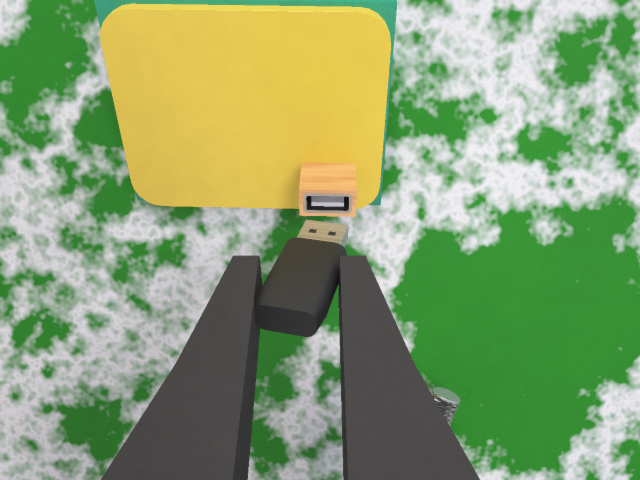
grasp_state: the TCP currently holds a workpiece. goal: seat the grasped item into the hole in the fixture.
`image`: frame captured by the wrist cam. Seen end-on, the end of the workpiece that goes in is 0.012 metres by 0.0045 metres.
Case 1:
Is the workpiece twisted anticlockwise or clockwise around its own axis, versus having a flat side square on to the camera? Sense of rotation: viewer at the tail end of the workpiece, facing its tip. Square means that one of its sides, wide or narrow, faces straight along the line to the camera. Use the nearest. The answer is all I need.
anticlockwise

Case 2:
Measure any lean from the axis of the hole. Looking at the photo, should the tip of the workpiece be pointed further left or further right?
It should be pointed further left.

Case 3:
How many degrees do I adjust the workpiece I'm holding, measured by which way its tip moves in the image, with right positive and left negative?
-12°

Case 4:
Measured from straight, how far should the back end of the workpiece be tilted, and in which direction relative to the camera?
5°, away from the camera

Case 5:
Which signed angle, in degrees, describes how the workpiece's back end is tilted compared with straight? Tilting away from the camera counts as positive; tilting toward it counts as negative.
-5°

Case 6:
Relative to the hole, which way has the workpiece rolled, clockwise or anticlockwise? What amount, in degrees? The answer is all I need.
0°

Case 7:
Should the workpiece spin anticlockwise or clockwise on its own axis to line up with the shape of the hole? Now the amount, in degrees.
0°

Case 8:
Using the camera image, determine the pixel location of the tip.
[327, 228]

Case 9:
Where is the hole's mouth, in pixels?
[327, 203]

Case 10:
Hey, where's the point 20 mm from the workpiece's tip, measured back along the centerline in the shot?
[308, 269]

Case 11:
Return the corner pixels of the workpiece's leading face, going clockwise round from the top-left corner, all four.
[305, 219], [348, 224], [348, 238], [306, 233]

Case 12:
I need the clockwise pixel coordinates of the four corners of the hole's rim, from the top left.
[306, 195], [349, 196], [348, 210], [306, 210]

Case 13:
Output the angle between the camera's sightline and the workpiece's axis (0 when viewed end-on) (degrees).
33

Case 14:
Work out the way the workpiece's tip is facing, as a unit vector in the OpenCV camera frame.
[0.24, -0.51, 0.83]

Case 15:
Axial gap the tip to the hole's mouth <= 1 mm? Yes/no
no

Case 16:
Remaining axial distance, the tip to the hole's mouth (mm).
12.9 mm

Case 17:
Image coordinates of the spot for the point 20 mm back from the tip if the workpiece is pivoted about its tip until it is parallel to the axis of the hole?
[325, 276]

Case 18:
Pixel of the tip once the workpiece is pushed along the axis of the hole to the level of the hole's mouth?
[327, 203]
